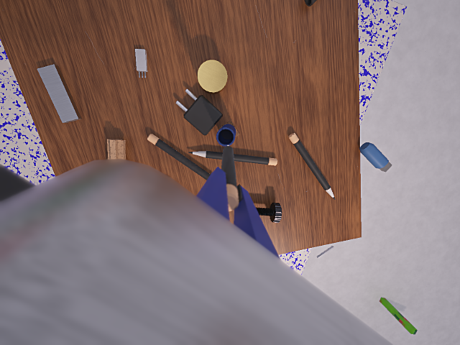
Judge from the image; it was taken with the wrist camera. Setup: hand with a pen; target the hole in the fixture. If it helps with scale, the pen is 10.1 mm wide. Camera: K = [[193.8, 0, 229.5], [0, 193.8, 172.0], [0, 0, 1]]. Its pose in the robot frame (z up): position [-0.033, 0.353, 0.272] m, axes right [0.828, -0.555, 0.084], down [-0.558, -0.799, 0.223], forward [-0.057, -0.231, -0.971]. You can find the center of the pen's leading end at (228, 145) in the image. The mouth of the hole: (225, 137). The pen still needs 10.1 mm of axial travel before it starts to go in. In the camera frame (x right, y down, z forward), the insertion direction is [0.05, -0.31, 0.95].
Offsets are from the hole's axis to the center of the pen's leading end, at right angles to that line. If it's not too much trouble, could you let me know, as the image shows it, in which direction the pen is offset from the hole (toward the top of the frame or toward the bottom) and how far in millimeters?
Toward the bottom of the frame, 7.6 mm
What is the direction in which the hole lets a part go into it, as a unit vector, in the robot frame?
[0.16, 0.00, -0.99]
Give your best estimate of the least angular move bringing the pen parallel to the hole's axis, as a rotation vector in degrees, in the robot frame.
[-4, -1, -1]
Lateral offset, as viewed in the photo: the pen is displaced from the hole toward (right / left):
Right
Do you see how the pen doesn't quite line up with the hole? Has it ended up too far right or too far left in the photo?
It's ended up too far right.
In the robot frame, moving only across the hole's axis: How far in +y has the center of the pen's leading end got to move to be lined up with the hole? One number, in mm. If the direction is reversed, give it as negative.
8.1
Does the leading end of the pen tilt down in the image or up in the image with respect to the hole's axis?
up
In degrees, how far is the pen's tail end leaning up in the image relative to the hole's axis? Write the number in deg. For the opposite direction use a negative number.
-3
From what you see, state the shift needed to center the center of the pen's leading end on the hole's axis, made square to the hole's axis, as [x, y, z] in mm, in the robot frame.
[1.4, 8.1, 0.2]
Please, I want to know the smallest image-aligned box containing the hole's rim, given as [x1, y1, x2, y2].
[217, 129, 233, 144]
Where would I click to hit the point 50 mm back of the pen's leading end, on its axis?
(228, 158)
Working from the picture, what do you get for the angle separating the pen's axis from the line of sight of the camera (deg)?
13°
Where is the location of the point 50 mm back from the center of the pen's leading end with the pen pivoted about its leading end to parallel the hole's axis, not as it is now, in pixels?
(224, 155)
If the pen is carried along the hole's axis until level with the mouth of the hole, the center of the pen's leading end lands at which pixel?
(228, 143)
